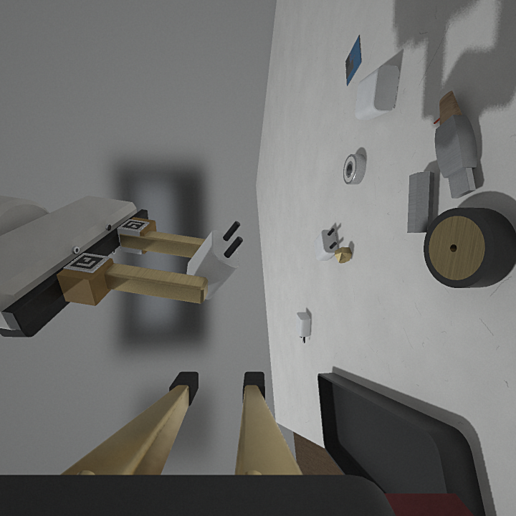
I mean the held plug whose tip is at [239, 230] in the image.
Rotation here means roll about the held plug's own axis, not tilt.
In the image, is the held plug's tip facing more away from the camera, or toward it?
Toward
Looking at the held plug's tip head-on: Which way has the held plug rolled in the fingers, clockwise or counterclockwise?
Counterclockwise
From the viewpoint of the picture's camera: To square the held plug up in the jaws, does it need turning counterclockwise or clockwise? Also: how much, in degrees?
Clockwise, 14°
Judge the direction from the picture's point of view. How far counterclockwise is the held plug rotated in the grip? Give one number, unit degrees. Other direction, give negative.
+14
